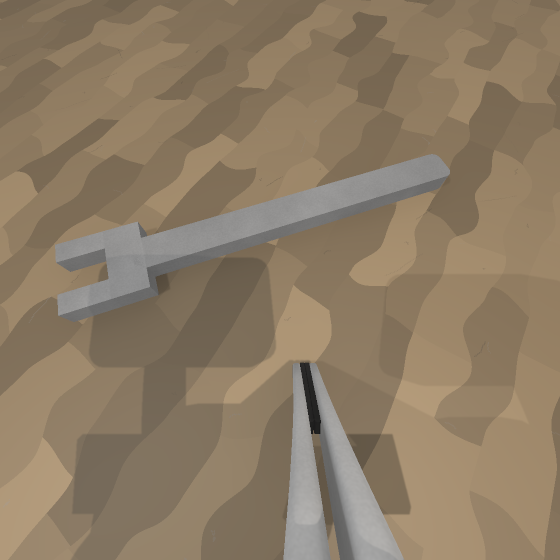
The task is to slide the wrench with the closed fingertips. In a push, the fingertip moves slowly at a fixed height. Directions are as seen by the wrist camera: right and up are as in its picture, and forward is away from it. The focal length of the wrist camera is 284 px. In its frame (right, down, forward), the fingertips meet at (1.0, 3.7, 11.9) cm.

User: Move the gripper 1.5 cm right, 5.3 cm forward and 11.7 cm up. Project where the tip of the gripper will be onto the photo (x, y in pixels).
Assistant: (321, 146)

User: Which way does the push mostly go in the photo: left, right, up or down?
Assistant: up

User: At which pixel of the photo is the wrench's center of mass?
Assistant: (252, 226)

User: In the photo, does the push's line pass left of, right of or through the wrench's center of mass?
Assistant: Right of it

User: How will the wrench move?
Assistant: It slides, and turns counterclockwise by about 25° (seen from above).
